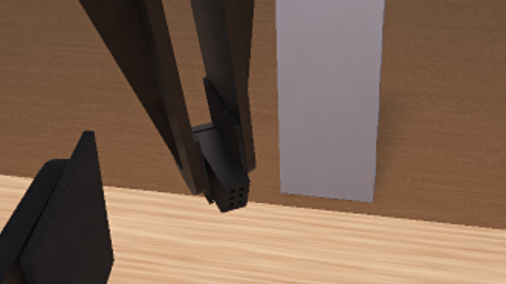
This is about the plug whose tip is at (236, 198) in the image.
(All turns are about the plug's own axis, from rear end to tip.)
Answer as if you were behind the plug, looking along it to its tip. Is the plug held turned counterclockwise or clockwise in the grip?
counterclockwise
